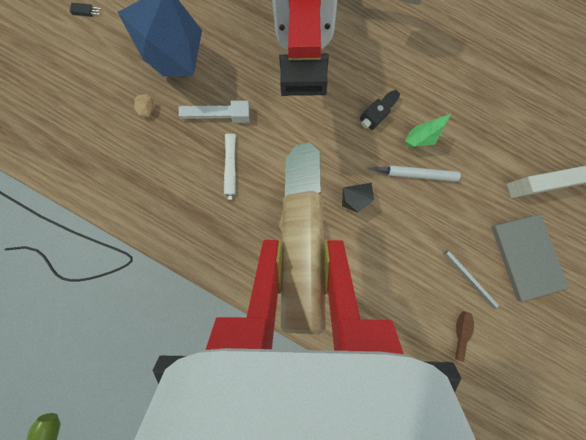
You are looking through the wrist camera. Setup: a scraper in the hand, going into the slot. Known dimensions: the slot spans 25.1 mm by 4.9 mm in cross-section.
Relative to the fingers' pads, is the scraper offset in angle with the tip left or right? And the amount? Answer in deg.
0°
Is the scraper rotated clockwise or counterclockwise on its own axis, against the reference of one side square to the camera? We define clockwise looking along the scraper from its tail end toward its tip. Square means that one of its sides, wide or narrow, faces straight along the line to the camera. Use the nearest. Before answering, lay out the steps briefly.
Across its tip, its midline runs from [295, 146] to [309, 142]
Square to the camera, that would run from [295, 144] to [310, 144]
So it's rolled about 22° counterclockwise
Final answer: Counterclockwise
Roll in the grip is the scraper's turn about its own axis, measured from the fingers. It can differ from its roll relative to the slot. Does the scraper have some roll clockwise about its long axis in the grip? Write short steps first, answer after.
Across its tip, its midline runs from [295, 146] to [309, 142]
Square in the fingers, that would run from [295, 144] to [310, 144]
So it's rolled about 22° counterclockwise
Final answer: No
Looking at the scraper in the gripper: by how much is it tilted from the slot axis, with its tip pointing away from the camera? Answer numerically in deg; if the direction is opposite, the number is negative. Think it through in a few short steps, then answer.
If it were straight, the scraper would be seen about 52° from end-on
It's seen about 58° from end-on
Its tail end leans 58 - 52 = 6° away from the camera, so its tip points towards the camera
Final answer: -6
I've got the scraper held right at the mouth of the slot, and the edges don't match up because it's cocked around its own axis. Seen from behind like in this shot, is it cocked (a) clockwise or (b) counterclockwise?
b
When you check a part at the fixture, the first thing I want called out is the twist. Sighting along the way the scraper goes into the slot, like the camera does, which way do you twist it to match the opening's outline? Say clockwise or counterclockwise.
clockwise
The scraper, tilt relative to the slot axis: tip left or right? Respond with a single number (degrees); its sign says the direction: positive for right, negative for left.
0
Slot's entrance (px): [303, 88]
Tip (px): [302, 144]
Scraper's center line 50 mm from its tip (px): [302, 221]
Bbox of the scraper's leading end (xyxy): [295, 142, 310, 146]
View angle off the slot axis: 42°
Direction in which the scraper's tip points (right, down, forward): [0.01, -0.95, 0.30]
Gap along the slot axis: 47.3 mm
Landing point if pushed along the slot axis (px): [303, 88]
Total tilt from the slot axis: 6°
